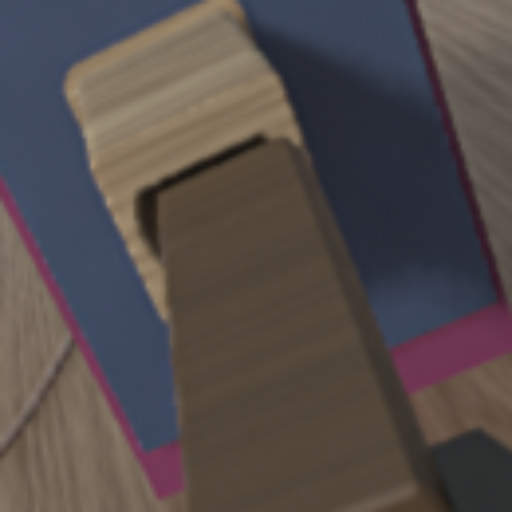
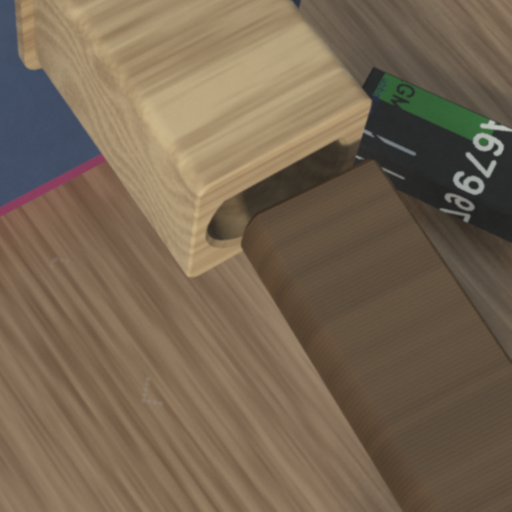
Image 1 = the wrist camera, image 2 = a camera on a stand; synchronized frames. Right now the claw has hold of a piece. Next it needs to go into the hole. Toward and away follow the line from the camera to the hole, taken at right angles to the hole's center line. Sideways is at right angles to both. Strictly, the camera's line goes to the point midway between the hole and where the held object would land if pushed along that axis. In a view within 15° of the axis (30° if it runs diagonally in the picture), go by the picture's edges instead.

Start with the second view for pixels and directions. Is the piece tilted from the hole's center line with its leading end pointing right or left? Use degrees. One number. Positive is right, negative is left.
3.9
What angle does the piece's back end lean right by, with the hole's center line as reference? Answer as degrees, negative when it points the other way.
-3.9
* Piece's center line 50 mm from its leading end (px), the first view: [279, 371]
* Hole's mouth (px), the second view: [277, 193]
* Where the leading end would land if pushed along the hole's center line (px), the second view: [292, 183]
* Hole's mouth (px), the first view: [218, 205]
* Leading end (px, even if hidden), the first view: [237, 203]
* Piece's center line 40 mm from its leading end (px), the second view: [463, 445]
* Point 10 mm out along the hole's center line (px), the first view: [228, 229]
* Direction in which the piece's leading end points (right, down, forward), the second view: [-0.45, -0.79, 0.41]
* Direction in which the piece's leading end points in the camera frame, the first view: [0.00, -0.55, 0.83]
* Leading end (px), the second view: [308, 204]
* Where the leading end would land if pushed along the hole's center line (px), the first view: [233, 194]
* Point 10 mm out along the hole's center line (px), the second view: [317, 247]
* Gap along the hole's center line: 3.9 mm
